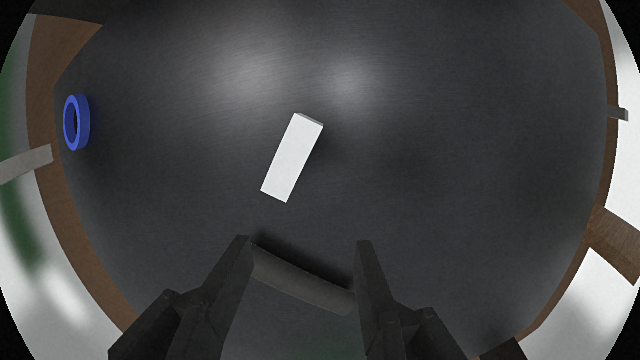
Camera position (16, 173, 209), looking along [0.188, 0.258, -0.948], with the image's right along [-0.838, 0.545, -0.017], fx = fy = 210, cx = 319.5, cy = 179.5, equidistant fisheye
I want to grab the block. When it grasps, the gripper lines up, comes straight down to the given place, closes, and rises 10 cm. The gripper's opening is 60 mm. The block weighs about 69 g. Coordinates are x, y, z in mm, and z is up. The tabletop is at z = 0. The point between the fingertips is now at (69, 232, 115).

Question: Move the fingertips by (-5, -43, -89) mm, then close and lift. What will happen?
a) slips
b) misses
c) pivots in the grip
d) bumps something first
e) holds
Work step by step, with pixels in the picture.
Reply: Open fingertips: (257, 155) and (322, 156)
Their height above the table: 26 mm
Way in: clear.
The fingers overlap it by 15 mm from their tips.
Width at the pads: 36 mm
Once gripped, the pads press on it head-on.
Weight: about 69 g
Center of mass: (292, 155), 1 mm horizontally from the middle of where it's gripped
The pads can hold that.
Answer: e

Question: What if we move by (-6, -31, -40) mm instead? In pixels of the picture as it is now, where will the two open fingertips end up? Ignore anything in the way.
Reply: (247, 182) and (331, 184)

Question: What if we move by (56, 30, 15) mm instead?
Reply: (223, 316) and (304, 328)

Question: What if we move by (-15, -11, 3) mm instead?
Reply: (256, 230) and (370, 234)

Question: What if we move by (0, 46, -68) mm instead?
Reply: (305, 241) and (368, 241)

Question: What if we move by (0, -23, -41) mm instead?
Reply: (249, 195) and (331, 198)

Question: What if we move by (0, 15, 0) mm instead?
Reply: (268, 268) and (365, 271)

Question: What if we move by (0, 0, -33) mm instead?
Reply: (265, 223) and (348, 226)
